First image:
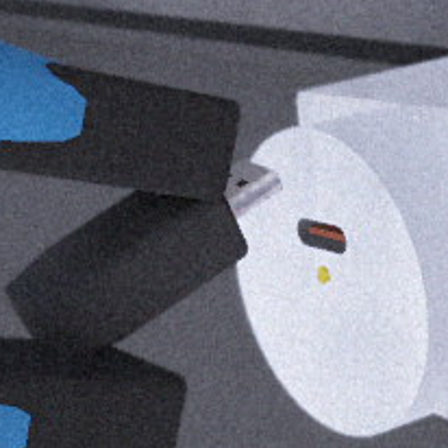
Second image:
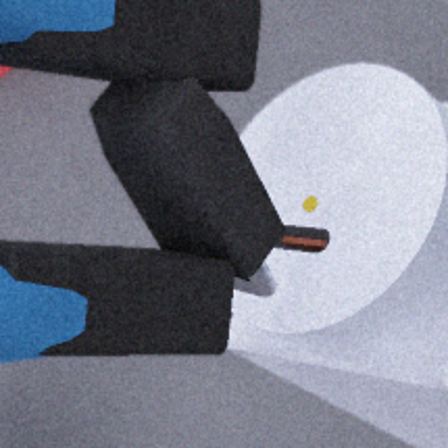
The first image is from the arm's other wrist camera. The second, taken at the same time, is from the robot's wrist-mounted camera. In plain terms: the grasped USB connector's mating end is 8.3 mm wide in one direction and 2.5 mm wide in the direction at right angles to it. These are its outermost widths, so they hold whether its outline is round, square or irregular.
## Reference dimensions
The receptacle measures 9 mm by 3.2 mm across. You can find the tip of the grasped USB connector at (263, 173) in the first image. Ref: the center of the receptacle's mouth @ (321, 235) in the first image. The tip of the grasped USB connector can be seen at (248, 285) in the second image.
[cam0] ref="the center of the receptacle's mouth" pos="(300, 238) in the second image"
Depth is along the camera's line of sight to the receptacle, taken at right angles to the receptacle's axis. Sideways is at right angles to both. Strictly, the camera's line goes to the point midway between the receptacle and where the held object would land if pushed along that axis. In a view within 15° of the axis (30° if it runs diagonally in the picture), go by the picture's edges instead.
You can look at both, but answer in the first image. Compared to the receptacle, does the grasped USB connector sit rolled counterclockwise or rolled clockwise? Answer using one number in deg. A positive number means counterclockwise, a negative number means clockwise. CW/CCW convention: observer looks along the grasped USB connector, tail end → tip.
-2

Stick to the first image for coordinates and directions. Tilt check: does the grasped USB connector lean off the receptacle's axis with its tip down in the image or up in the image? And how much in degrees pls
18° up

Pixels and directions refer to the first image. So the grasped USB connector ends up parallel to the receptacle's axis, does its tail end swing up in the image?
Yes

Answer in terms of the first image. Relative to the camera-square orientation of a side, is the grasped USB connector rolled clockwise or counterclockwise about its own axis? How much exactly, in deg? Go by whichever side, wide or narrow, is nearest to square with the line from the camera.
25° clockwise

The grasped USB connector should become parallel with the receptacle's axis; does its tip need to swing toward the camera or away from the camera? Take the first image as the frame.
Away

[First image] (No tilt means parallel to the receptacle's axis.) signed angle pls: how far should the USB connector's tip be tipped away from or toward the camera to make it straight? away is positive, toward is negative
+13°

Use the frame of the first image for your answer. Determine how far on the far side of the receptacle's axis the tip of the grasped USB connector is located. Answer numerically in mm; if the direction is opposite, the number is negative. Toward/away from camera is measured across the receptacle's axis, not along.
-1.9
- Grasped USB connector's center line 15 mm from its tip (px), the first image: (148, 250)
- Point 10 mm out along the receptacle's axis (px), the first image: (245, 257)
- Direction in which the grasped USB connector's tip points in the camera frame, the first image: [0.81, -0.56, 0.18]
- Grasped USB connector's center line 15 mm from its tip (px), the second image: (197, 194)
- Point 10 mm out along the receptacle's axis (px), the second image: (248, 205)
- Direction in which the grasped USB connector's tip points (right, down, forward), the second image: [0.39, 0.65, 0.65]
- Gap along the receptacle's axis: 6.3 mm
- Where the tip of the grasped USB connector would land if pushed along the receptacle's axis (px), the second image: (281, 304)
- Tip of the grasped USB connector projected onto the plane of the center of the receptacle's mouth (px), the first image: (312, 160)

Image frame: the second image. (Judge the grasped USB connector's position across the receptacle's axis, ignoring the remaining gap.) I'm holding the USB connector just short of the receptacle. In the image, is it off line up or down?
down

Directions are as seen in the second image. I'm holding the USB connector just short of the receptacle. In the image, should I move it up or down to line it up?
up
